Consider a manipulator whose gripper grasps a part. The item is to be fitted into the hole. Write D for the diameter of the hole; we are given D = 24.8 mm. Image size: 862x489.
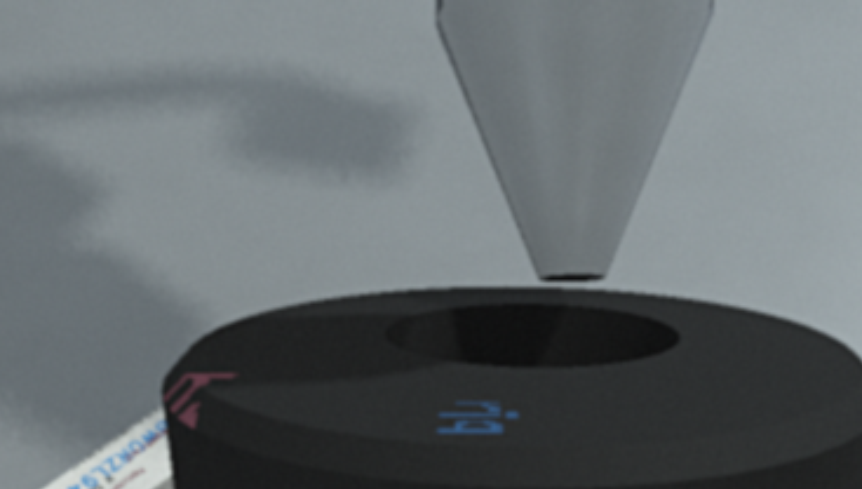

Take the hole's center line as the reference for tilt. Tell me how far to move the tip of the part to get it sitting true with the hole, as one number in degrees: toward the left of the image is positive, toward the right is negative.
2°

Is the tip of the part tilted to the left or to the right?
The tip is tilted to the right.

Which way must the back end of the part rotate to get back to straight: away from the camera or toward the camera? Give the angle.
Toward the camera, 16°

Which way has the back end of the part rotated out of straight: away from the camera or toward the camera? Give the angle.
Away from the camera, 16°
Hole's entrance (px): [531, 331]
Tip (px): [572, 278]
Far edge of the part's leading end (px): [571, 282]
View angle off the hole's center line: 78°
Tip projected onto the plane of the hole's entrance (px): [569, 331]
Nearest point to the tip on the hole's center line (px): [532, 278]
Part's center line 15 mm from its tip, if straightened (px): [581, 77]
